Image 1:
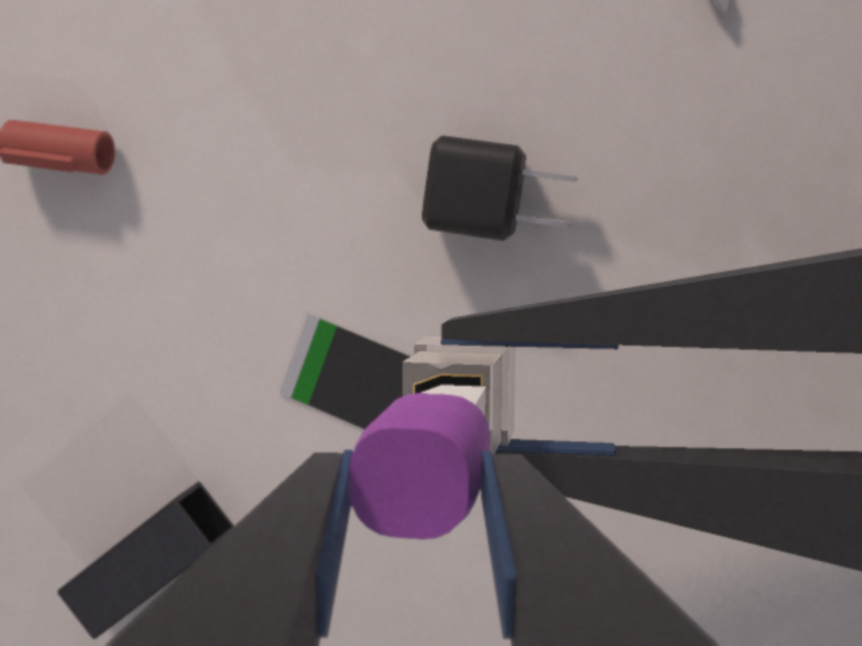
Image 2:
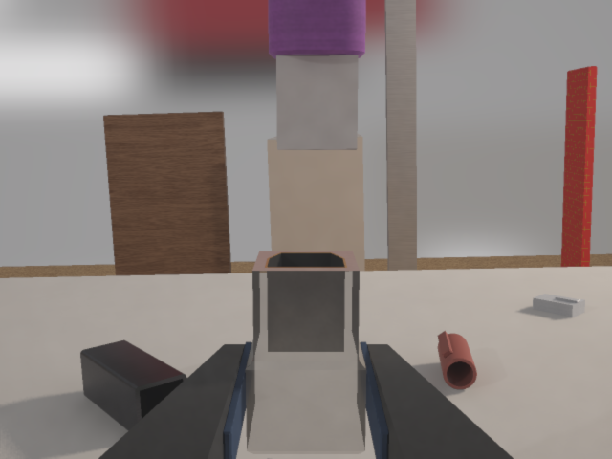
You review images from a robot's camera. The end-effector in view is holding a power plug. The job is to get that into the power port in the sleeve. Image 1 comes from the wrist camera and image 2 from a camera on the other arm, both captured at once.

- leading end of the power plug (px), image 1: (448, 423)
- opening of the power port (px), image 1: (447, 410)
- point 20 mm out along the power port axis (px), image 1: (431, 429)
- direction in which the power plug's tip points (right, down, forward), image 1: [0.16, -0.10, 0.98]
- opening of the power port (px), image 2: (305, 260)
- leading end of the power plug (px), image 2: (316, 148)
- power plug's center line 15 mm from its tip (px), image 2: (316, 70)
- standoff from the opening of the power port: 23.4 mm
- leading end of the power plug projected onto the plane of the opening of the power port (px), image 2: (316, 264)
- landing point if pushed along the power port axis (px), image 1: (465, 401)
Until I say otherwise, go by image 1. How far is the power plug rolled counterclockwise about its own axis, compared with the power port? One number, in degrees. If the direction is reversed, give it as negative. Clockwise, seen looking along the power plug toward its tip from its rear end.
0
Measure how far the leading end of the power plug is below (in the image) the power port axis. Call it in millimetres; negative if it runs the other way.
-2.1
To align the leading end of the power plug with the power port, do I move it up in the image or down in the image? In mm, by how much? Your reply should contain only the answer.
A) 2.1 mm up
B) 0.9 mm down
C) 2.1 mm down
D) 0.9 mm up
C
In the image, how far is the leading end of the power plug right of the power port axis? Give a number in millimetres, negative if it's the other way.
4.1
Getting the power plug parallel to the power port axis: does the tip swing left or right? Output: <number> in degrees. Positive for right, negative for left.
1
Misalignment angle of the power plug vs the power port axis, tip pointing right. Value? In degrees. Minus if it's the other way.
-1
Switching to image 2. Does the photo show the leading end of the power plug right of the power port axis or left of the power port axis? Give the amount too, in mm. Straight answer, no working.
right, 2.2 mm
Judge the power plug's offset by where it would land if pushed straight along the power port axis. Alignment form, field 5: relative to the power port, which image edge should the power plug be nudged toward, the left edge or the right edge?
Left edge
